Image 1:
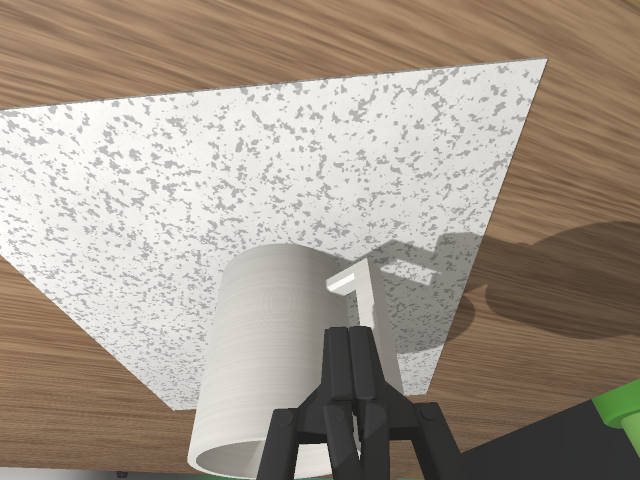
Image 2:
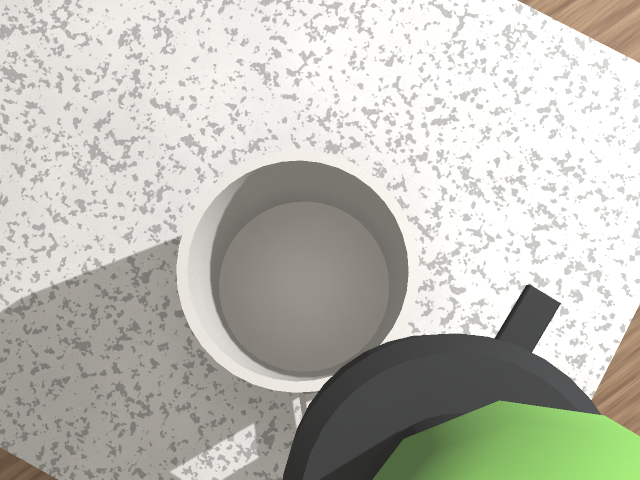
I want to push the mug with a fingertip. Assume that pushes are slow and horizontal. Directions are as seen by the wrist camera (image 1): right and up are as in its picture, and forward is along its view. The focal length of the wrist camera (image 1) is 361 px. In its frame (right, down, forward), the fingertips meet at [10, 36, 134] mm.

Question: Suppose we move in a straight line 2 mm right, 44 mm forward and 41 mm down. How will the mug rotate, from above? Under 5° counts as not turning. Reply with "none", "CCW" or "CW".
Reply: CW
